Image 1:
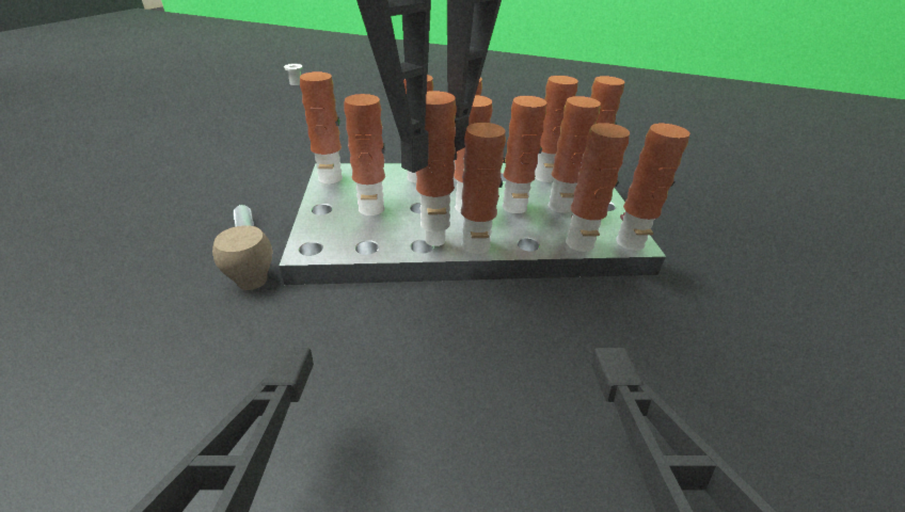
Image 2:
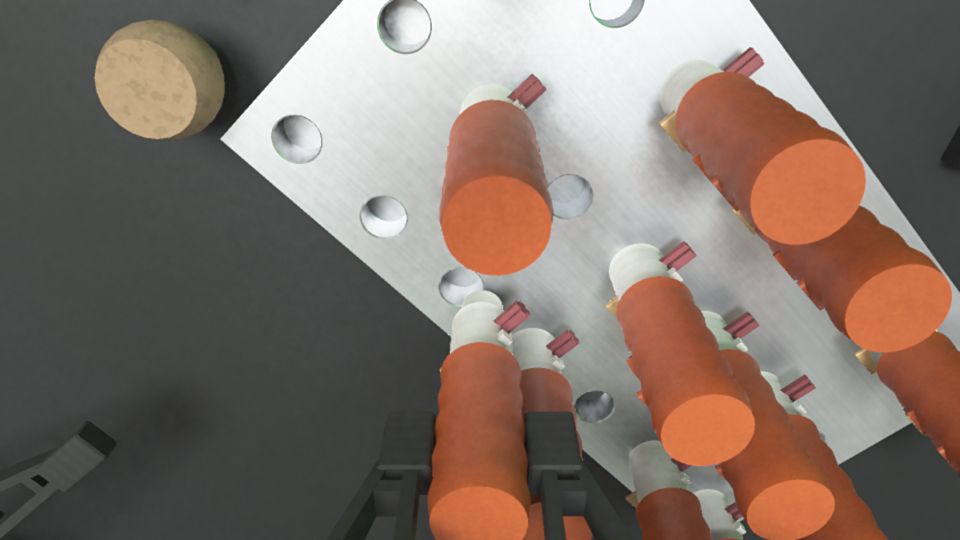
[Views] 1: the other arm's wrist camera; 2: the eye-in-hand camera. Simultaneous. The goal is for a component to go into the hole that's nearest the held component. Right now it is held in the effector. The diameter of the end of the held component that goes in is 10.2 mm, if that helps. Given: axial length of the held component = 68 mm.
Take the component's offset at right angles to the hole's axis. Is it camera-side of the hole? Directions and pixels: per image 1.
No.
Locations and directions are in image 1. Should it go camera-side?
Yes.
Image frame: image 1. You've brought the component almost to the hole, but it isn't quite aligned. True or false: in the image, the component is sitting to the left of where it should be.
False
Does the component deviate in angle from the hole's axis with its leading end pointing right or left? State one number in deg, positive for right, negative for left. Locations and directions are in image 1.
1
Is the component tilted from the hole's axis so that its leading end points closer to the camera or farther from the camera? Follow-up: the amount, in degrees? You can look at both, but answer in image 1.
0°
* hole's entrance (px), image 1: x=422, y=246
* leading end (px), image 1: x=435, y=240
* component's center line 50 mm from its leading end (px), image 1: x=434, y=140
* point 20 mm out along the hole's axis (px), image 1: x=421, y=210
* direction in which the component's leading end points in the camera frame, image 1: [-0.02, 0.79, 0.61]
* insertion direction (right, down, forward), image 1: [-0.04, 0.79, 0.61]
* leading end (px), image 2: x=482, y=307
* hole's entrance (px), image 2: x=461, y=287
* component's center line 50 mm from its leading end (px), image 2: x=479, y=446
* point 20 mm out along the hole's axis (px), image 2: x=459, y=332
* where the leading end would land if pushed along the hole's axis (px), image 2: x=482, y=301
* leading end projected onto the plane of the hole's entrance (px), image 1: x=435, y=244
